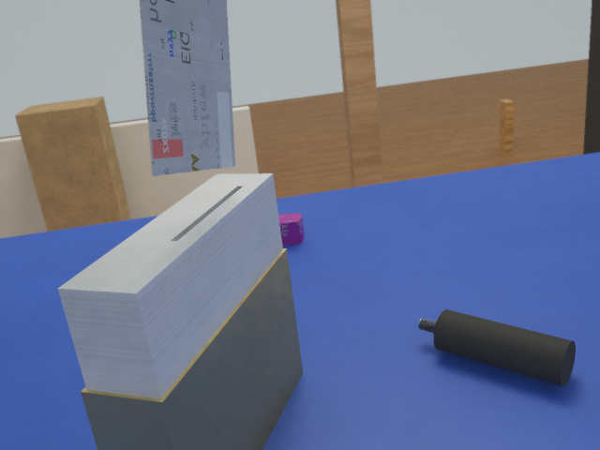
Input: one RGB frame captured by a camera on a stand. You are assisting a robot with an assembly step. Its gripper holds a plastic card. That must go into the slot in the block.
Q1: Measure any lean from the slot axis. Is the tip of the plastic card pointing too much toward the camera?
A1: Yes
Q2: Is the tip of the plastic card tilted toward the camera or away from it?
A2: toward
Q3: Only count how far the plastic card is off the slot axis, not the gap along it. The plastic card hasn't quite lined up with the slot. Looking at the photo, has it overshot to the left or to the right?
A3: It has overshot to the left.
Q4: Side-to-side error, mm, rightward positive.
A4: -1.9 mm
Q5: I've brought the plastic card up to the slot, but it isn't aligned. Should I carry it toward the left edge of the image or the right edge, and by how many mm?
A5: The right edge, 1.9 mm
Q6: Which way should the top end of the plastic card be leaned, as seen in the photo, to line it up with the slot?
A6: Left
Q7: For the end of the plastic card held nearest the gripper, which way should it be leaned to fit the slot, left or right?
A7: left
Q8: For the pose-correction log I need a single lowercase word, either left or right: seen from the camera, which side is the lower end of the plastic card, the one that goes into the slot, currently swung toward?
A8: left
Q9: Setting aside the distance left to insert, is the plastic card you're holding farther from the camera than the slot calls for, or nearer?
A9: Nearer
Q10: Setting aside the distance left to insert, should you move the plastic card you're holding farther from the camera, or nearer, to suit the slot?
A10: Farther
